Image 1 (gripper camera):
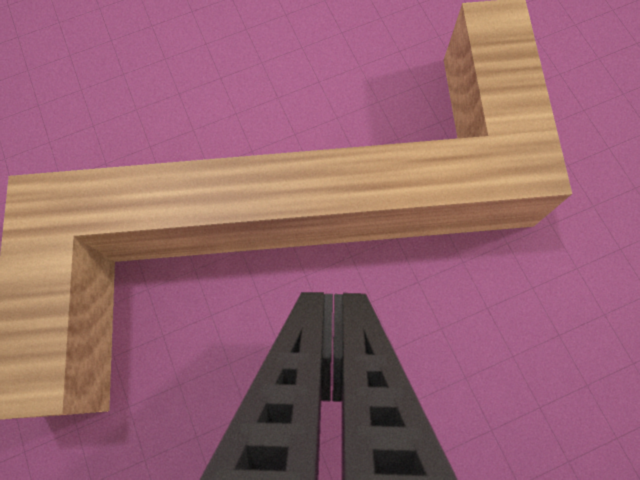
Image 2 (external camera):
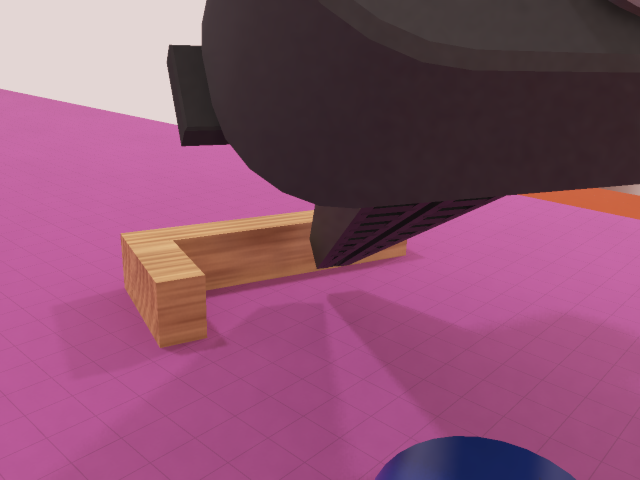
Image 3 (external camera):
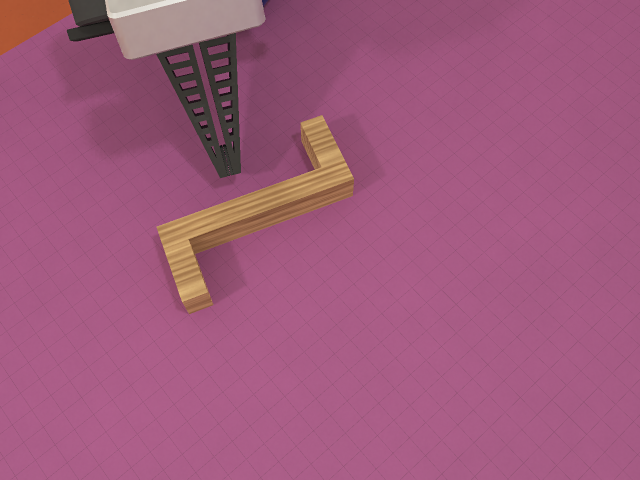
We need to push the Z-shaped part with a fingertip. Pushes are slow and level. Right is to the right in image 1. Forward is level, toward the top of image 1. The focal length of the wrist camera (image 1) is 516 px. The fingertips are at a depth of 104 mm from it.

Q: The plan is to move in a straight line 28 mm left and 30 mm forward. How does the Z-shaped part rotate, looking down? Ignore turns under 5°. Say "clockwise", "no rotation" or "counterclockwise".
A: clockwise

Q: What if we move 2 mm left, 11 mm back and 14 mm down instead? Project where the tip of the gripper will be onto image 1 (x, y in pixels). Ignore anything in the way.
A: [324, 375]
